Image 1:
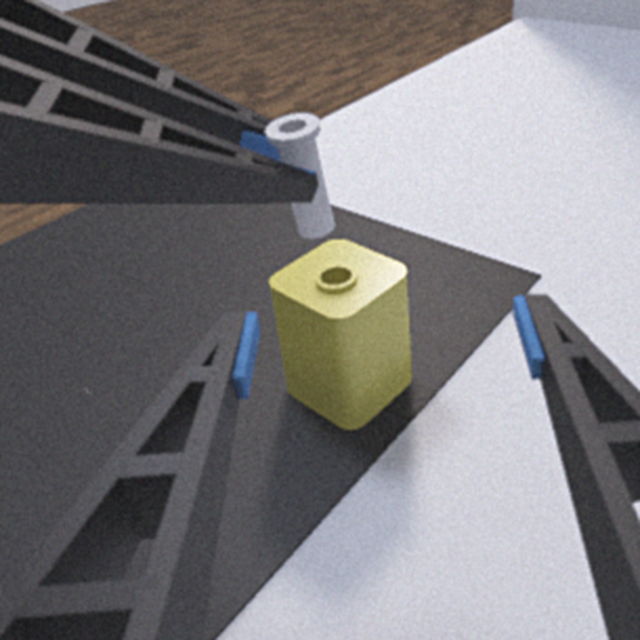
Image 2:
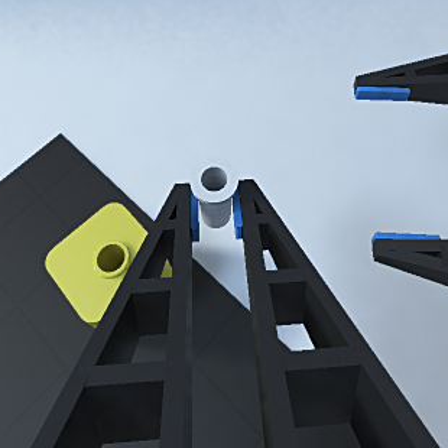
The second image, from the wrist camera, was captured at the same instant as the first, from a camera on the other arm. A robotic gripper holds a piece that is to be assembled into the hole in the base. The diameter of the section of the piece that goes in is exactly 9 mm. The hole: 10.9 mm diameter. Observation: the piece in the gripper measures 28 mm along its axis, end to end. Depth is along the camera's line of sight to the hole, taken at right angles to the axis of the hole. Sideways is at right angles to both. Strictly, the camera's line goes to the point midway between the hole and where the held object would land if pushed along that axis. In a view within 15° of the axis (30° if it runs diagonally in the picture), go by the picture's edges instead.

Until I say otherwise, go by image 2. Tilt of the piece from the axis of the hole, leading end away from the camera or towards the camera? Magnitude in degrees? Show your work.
Leading end at (216, 213)
20 mm back along its center line: (214, 190)
If it were straight, that would be at (209, 184)
The difference has a component of 7.8 px towards the camera
At about 3.46 px/mm, that's 7.8 / 3.46 = 2.3 mm
Its top leans asin(2.3 / 20) = 7° that way, so its leading end points away from the camera
So: 7° away
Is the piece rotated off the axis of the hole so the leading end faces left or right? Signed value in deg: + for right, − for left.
-1
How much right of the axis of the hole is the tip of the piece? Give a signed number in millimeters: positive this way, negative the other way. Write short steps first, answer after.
Leading end at (216, 213), hole at (110, 258)
Gap along the axis ≈ 45.4 mm
Pushed straight in, it lands at (226, 260)
Its miss has a component of 100.6 px right
Scale that way ≈ 2.73 px/mm
Offset = 100.6 / 2.73 = 36.8 mm
So: 36.8
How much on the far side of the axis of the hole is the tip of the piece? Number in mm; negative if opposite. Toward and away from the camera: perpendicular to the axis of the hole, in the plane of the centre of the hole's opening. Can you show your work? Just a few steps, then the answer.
Image 2: leading end at (216, 213), hole at (110, 258)
Image 1: leading end at (316, 227), hole at (336, 275)
Let g be the gap along the axis, d the offset away from image 2's camera, and s the offset to the right in image 2
s ≈ 36.9 mm
In image 2 it looks -11.3 mm out along the axis: 0.41 g + 0.89 d - 0.21 s = -11.3
In image 1 it looks 12.3 mm out along the axis: 0.82 g + 0.28 d - 0.49 s = 12.3
Solving: g = 45.6 mm, d = -25.0 mm
So: -25.0
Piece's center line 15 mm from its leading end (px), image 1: (304, 175)
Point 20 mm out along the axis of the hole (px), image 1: (330, 224)
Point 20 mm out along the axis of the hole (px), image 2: (95, 240)
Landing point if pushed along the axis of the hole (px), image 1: (334, 368)
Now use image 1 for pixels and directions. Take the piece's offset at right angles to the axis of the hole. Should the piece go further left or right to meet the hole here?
right
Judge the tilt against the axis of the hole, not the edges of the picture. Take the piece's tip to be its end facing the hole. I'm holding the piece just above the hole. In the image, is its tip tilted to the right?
Yes
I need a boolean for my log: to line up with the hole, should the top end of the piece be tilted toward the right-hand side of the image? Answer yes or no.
yes
